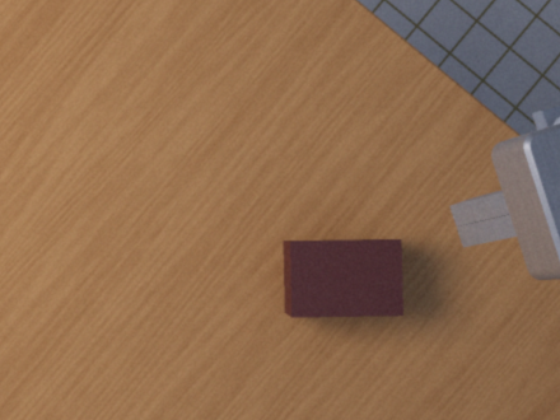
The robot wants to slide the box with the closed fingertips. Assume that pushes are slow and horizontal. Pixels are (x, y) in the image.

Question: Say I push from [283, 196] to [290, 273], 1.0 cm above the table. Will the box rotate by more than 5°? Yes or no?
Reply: Yes
